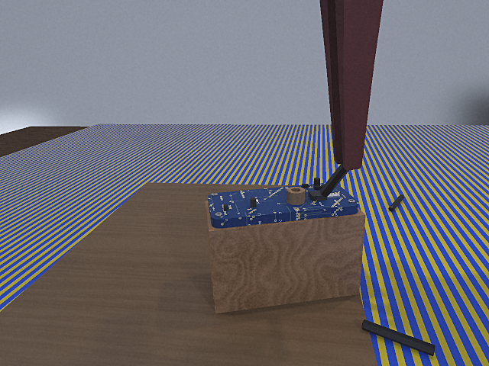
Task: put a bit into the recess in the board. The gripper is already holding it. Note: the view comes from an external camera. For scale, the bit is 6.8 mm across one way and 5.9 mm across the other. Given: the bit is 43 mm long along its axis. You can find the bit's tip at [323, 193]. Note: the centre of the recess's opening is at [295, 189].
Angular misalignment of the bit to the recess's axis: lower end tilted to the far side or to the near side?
far side

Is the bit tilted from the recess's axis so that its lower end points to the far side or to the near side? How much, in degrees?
21.0 degrees to the far side
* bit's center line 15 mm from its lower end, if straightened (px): [324, 173]
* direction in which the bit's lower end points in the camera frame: [-0.36, 0.67, 0.65]

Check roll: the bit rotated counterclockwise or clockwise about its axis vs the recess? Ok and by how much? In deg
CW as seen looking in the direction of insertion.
Hard to tell from this view: probably between 11.0 degrees clockwise and 35.0 degrees counterclockwise. I'd look again from closer, or from another side.
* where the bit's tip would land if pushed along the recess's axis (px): [323, 195]
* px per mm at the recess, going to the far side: 0.5

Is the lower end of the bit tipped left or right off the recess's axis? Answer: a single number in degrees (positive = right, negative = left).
-27.4

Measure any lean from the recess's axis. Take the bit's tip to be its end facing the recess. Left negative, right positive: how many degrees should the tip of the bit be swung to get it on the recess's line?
27.4°

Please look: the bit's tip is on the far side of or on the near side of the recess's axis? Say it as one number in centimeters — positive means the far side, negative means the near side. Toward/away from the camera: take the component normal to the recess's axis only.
-0.93

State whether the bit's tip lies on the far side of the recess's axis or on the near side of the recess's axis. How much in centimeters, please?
0.93 cm to the near side
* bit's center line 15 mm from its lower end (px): [335, 179]
